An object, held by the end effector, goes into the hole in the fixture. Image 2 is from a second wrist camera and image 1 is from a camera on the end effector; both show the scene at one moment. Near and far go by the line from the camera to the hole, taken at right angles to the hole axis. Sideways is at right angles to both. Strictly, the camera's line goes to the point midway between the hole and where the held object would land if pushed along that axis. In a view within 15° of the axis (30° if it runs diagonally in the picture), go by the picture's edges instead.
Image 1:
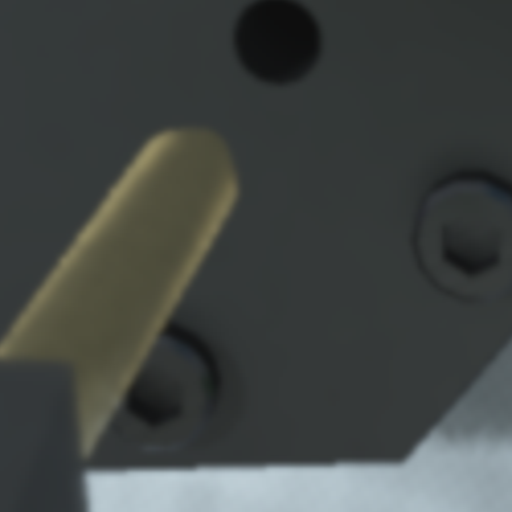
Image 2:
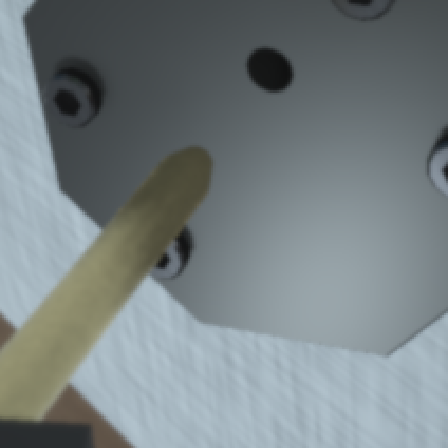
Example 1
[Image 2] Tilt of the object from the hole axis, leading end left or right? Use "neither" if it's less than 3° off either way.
neither

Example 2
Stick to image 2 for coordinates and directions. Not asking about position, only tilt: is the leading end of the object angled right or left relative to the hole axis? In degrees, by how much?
0°
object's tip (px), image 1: [200, 157]
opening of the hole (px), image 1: [277, 40]
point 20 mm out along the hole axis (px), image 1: [185, 181]
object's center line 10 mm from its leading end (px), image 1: [142, 247]
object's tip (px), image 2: [198, 160]
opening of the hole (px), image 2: [269, 70]
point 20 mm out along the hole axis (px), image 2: [184, 177]
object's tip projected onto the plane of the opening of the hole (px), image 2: [269, 70]
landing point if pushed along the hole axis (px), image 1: [277, 40]
